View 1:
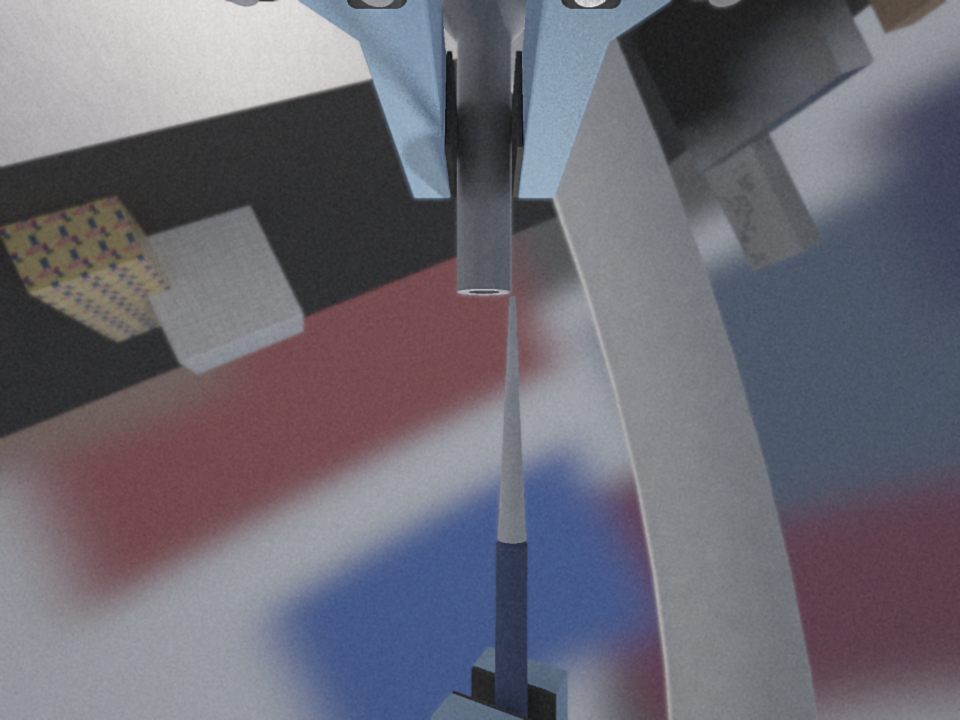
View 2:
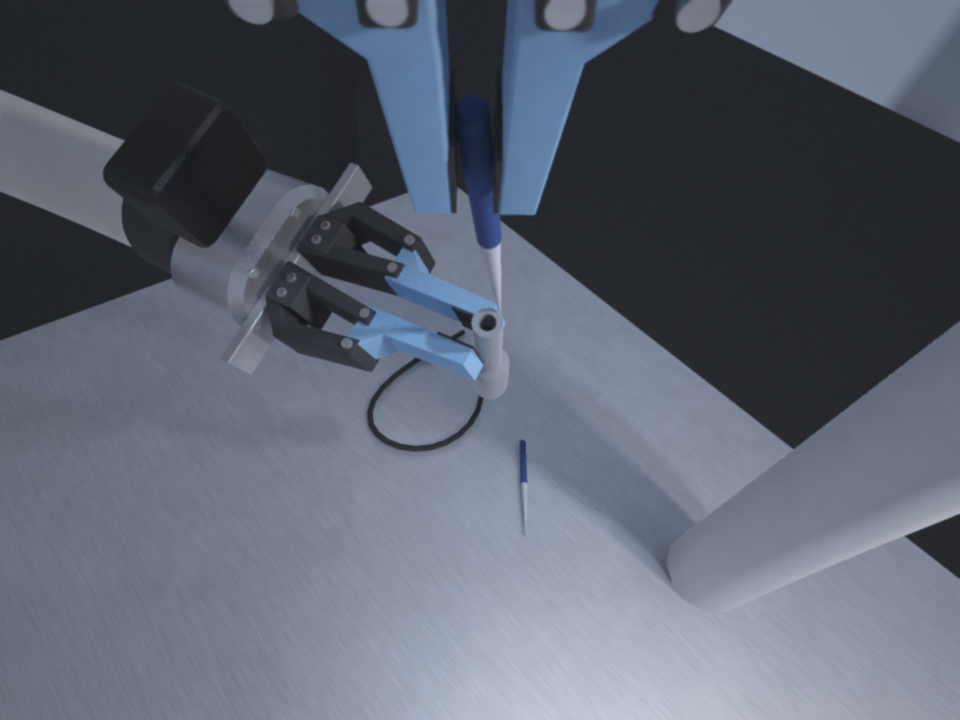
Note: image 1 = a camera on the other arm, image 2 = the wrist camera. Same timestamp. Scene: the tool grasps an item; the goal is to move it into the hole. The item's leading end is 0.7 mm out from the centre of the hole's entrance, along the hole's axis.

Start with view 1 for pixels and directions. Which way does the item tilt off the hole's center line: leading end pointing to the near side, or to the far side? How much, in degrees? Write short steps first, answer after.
Leading end at x=512, y=296
50 mm back along its center line: x=511, y=530
If it were straight, that would be at x=512, y=526
The difference has a component of 5.1 px to the near side
At about 1.6 px/mm, that's 5.1 / 1.6 = 3.2 mm
Its rear end leans asin(3.2 / 50) = 4° that way, so its leading end points to the far side
=> Far side, 4°

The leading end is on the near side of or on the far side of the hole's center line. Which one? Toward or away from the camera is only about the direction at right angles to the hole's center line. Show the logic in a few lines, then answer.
View 1: leading end at x=512, y=296, hole at x=484, y=292
View 2: leading end at x=499, y=309, hole at x=487, y=322
Let g be the gap along the axis, d the offset away from view 1's camera, and s the offset to the right in view 1
s ≈ 6.1 mm
In view 1 it looks 0.9 mm out along the axis: 0.99 g + 0.12 d = 0.9
In view 2 it looks 4.6 mm across the axis (right is positive): 0.88 d + 0.47 s = 4.6
Solving: g = 0.7 mm, d = 2.0 mm
=> Far side

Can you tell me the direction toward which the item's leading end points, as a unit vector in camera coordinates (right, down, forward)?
[0.01, -1.00, 0.06]

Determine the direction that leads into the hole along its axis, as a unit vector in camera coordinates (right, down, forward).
[0.00, -1.00, -0.01]

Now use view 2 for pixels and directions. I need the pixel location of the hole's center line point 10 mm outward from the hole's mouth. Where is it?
x=487, y=313

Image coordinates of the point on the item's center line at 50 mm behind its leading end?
x=489, y=242

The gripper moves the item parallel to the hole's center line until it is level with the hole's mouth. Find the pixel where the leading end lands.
x=499, y=310

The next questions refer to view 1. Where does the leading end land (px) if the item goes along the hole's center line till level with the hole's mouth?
x=512, y=293

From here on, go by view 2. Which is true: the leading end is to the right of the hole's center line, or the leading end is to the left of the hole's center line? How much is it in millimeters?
Right, 4.4 mm

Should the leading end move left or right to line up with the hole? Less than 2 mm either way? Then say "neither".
Left

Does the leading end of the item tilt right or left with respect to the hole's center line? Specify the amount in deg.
Right, 3°
